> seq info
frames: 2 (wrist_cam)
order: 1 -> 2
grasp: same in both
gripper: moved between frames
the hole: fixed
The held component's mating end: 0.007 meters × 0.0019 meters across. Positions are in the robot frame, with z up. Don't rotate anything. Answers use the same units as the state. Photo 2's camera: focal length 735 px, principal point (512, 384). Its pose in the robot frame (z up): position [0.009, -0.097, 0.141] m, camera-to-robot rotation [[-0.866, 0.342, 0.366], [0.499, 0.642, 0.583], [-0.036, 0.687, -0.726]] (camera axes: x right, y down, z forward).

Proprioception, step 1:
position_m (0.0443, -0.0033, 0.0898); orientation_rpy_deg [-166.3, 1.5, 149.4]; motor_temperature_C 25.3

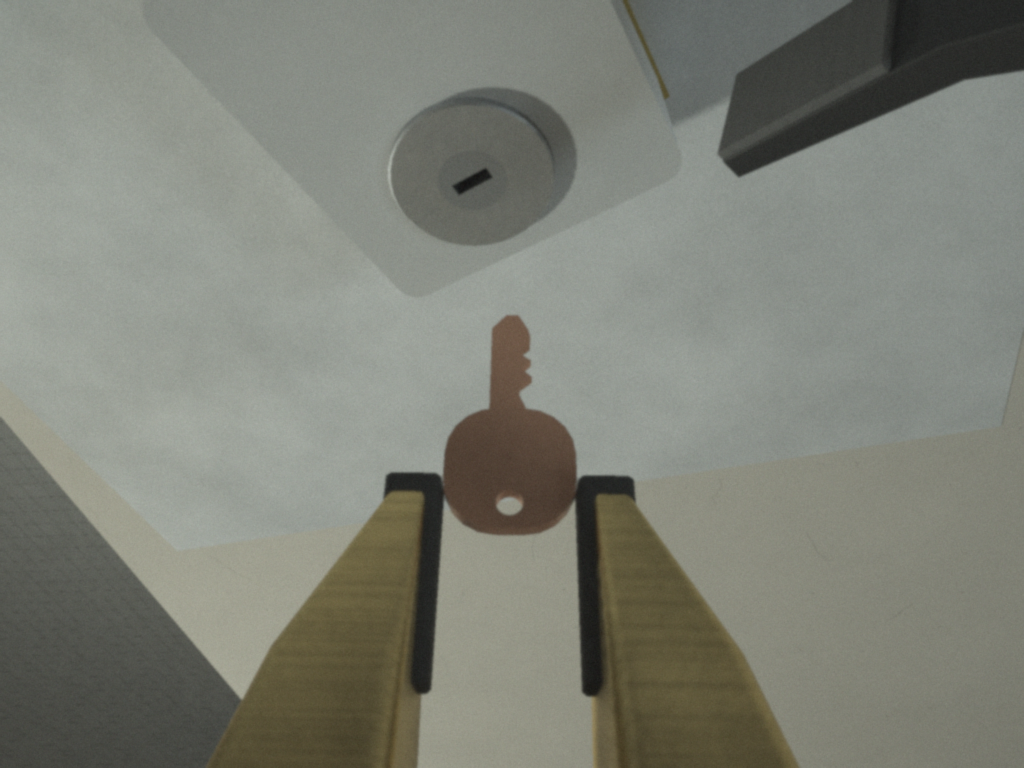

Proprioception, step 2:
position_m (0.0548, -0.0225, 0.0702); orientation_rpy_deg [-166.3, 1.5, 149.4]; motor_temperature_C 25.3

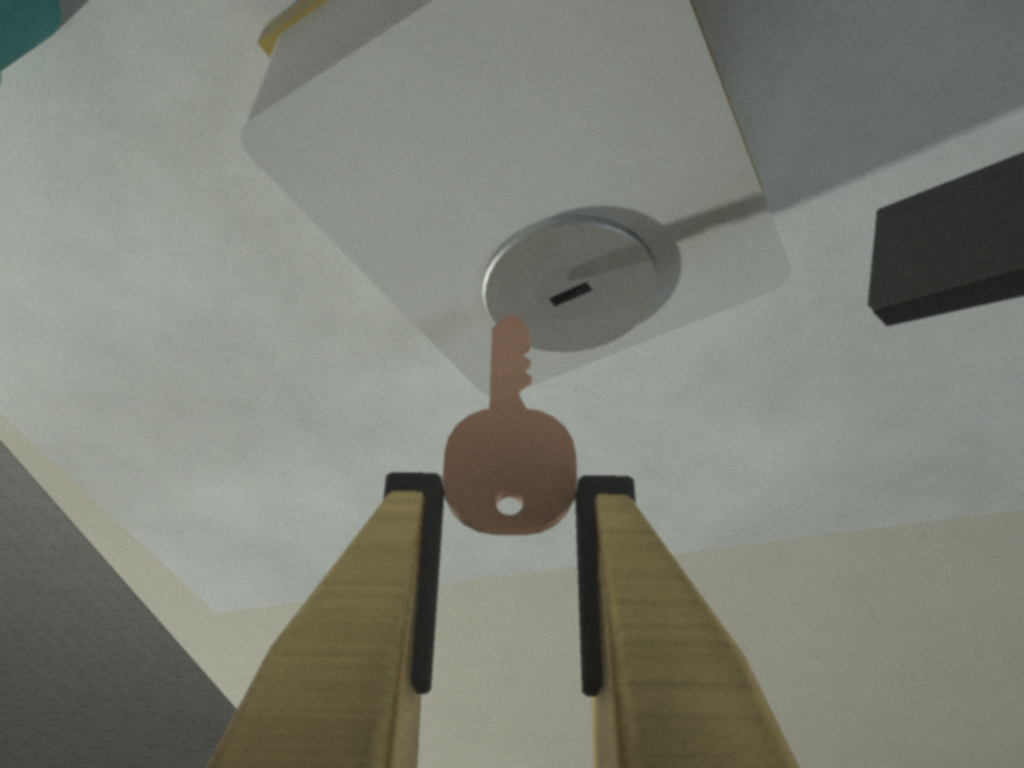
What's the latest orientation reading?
[-166.3, 1.5, 149.4]

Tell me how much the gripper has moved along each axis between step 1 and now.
(0.0105, -0.0192, -0.0196)

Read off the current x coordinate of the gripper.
0.0548 m
